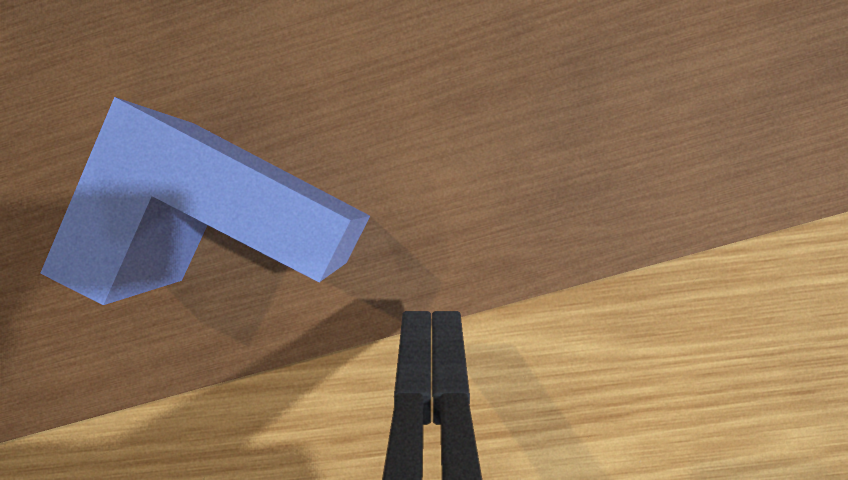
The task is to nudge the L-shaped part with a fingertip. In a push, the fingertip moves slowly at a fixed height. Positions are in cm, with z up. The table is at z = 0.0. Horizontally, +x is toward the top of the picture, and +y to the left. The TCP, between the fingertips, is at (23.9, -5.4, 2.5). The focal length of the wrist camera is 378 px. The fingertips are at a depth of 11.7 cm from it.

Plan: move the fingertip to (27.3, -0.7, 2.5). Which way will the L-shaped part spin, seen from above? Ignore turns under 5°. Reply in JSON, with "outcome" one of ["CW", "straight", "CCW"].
{"outcome": "CCW"}

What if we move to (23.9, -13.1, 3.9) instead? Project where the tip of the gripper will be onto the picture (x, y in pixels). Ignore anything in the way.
(722, 343)

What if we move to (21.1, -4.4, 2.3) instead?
(398, 409)

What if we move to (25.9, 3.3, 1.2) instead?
(176, 253)

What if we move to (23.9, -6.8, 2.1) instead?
(476, 320)

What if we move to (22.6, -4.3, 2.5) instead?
(396, 365)
